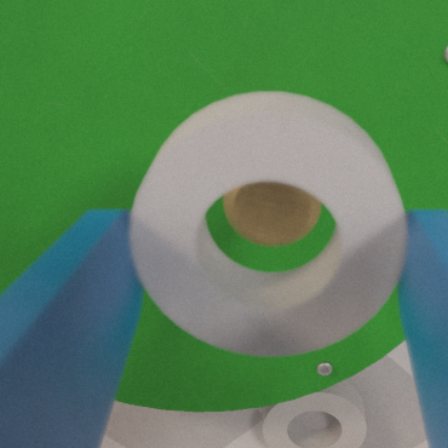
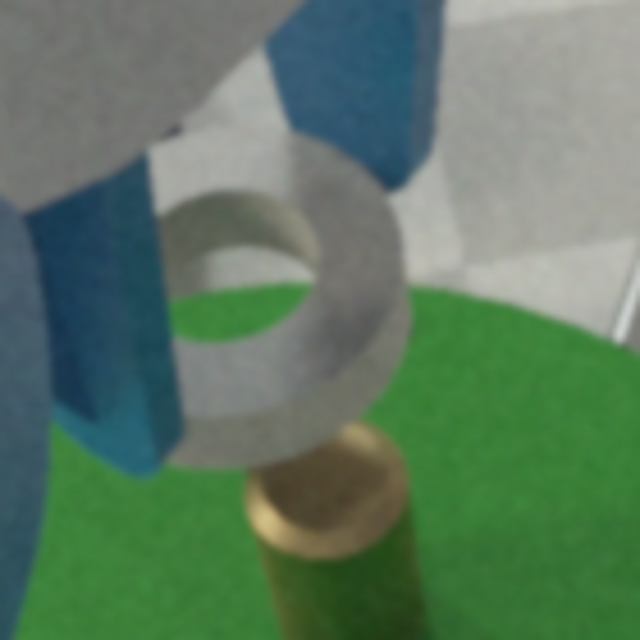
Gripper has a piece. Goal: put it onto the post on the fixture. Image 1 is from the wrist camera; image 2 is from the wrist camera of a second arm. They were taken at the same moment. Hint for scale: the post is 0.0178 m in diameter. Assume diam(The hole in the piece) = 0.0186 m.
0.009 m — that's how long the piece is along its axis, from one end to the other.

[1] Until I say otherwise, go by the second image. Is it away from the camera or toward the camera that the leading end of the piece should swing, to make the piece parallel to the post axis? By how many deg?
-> 0.8° away

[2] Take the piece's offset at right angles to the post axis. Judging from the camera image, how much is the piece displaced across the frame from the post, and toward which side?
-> 6 mm toward the left

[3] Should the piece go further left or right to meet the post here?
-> right

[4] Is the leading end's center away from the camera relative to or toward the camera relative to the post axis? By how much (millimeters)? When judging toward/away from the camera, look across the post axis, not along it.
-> 7 mm away

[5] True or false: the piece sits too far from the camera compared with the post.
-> True
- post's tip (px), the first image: [271, 209]
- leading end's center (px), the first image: [271, 216]
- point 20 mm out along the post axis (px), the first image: [267, 267]
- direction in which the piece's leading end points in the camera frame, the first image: [0.00, -0.51, 0.86]
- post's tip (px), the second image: [324, 475]
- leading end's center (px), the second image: [235, 321]
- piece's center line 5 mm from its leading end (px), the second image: [228, 291]
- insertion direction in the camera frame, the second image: [0.01, 0.56, 0.83]
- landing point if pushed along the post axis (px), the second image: [261, 431]
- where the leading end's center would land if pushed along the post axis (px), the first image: [275, 161]

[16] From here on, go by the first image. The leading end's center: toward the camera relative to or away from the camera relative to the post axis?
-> toward
